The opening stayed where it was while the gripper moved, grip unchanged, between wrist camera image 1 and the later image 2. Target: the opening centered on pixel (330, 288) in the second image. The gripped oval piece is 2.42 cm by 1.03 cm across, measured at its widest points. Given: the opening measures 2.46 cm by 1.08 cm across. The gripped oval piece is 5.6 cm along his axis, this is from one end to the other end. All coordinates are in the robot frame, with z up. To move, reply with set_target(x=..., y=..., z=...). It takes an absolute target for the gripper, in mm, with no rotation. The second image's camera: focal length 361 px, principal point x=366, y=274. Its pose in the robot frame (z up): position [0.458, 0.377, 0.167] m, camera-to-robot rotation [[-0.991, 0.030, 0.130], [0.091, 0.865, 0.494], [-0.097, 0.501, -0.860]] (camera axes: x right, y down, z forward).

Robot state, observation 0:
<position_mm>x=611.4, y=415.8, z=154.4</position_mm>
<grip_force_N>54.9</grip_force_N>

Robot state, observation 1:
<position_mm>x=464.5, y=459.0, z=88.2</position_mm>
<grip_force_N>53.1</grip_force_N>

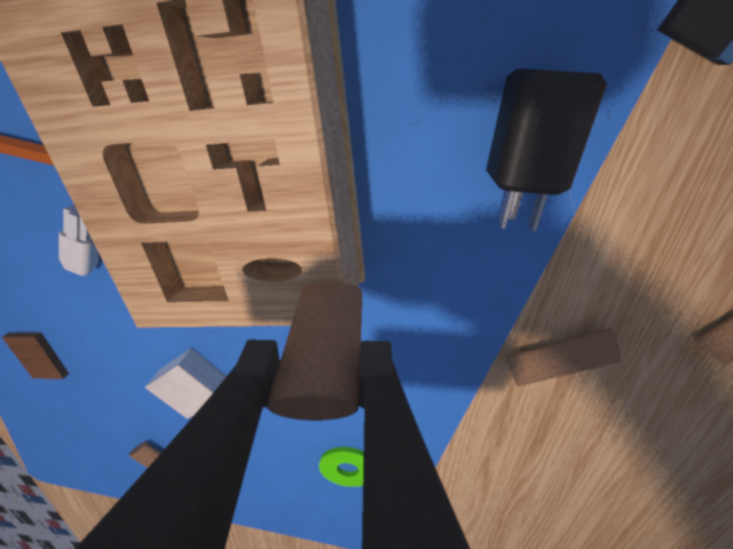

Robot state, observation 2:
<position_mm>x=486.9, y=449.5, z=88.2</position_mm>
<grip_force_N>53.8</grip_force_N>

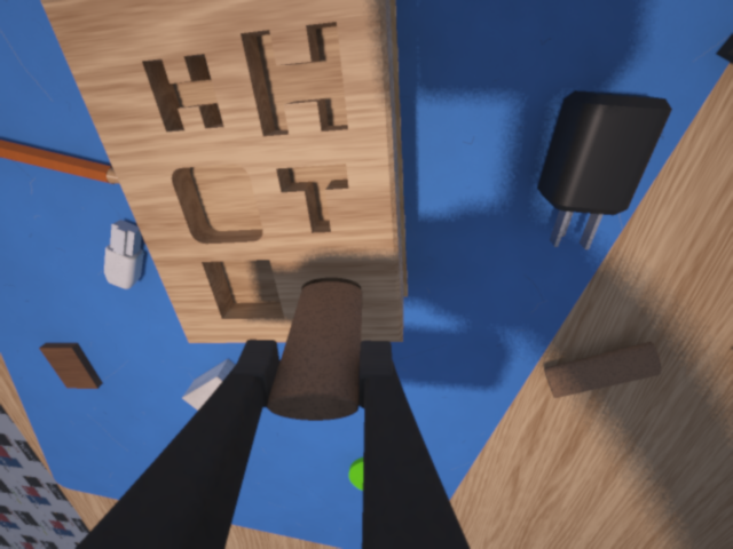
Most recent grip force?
53.8 N
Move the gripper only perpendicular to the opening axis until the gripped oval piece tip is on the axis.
set_target(x=487.8, y=449.4, z=88.2)
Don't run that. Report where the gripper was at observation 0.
x=611.4, y=415.8, z=154.4
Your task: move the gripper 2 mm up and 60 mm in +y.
set_target(x=486.9, y=509.5, z=90.2)
